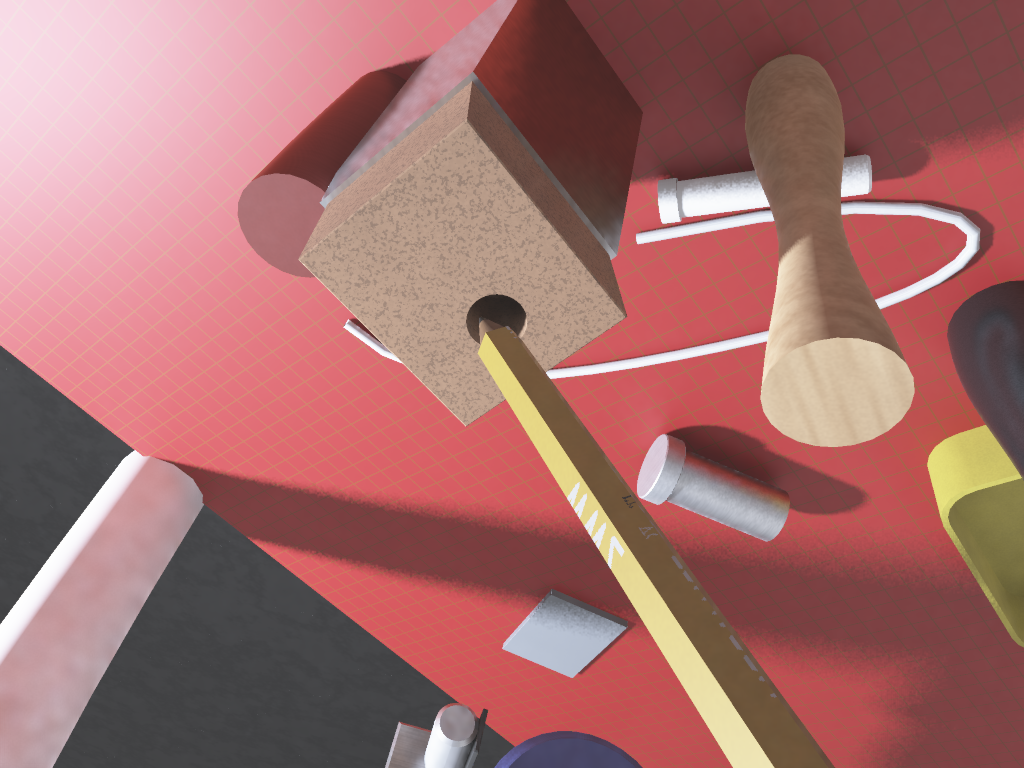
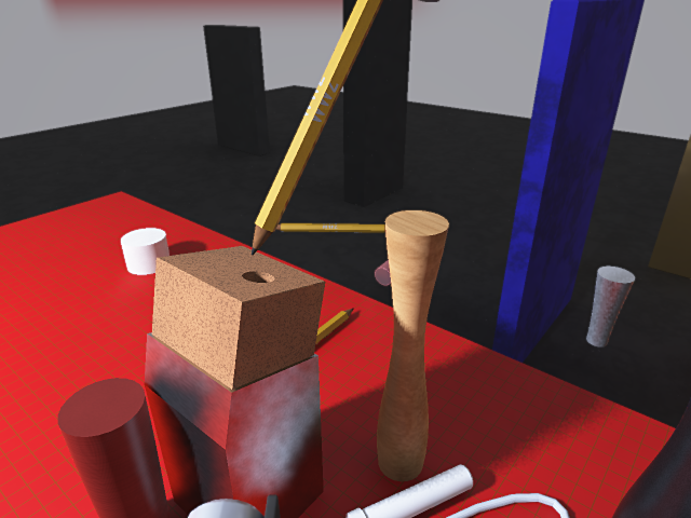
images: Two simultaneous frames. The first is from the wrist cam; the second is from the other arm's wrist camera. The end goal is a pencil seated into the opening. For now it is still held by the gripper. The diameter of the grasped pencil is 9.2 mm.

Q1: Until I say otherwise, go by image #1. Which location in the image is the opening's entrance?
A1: (496, 322)

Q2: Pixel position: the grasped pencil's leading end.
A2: (481, 318)

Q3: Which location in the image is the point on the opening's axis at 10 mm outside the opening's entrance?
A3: (496, 343)

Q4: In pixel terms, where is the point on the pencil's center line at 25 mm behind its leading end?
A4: (520, 376)

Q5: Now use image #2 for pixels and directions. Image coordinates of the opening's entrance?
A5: (258, 277)

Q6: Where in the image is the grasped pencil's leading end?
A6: (252, 254)

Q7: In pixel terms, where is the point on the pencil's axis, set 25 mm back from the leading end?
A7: (277, 200)

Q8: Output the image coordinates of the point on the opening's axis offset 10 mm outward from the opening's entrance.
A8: (261, 253)

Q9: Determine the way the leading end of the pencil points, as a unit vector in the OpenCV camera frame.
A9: [-0.44, 0.88, 0.17]

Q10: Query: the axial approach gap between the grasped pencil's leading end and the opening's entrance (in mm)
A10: 7.8

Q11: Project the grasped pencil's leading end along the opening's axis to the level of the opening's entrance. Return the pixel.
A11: (250, 272)

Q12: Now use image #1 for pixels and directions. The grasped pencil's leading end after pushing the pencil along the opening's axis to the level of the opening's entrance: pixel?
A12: (481, 302)

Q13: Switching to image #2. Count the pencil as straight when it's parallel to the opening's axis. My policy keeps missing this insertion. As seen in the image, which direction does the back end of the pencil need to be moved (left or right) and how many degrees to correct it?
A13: Left, 17 degrees

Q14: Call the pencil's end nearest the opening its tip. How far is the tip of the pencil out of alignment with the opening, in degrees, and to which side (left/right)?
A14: 17 degrees, left

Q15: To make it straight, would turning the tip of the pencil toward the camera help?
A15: No

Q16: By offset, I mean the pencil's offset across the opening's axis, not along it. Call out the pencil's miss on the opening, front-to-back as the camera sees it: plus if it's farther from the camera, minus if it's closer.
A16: +4.5 mm
